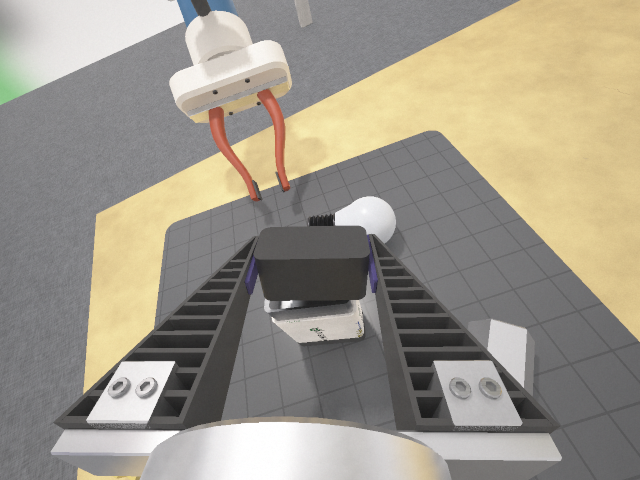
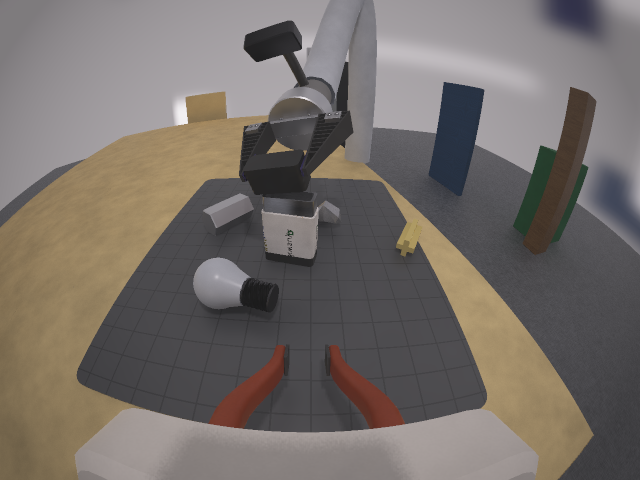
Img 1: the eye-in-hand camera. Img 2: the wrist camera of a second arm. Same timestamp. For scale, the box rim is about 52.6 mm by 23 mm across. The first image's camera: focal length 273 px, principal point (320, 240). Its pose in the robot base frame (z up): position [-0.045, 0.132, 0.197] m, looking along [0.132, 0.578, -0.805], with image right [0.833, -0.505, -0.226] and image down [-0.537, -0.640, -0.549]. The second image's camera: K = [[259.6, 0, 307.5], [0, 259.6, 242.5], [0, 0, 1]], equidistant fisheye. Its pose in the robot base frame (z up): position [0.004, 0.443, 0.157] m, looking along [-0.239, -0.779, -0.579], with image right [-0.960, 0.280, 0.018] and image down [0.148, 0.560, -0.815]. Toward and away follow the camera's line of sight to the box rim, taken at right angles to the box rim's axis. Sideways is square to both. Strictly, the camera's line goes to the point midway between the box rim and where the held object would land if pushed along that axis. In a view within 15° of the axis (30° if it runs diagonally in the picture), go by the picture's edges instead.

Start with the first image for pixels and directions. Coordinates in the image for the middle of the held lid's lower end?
(315, 282)
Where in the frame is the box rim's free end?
(305, 289)
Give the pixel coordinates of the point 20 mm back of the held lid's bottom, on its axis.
(313, 256)
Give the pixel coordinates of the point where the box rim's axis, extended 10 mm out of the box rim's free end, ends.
(301, 282)
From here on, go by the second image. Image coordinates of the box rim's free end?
(289, 194)
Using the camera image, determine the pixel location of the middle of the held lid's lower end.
(282, 184)
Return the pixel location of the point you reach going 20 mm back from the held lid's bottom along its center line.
(275, 168)
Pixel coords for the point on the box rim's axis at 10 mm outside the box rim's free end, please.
(289, 185)
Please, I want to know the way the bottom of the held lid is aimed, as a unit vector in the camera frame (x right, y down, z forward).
[0.23, 0.62, 0.75]
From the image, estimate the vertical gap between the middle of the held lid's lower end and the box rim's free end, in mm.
9.5
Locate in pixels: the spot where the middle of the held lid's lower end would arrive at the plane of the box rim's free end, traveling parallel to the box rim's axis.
(282, 193)
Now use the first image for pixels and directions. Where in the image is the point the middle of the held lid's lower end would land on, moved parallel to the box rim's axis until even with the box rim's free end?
(318, 289)
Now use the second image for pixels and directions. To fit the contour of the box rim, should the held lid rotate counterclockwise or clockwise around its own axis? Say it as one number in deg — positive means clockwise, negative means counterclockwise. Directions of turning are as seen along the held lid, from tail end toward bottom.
0
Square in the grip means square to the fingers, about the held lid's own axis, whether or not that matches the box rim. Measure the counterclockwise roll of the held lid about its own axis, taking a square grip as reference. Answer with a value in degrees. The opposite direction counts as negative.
0
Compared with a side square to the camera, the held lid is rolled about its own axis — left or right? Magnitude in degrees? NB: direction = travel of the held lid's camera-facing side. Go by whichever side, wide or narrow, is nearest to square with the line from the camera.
29 degrees left
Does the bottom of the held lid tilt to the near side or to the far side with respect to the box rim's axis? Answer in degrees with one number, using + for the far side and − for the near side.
14
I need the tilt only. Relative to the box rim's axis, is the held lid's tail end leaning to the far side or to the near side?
near side
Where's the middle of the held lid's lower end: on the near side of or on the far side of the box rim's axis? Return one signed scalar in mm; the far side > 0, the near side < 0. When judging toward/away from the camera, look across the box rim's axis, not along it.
3.1
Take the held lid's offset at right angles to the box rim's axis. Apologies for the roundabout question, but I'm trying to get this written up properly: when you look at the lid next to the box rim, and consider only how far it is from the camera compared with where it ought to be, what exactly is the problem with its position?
It's too far from the camera
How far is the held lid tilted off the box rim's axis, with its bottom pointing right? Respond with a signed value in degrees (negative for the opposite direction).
16
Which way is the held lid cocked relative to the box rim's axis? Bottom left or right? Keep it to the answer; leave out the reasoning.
right
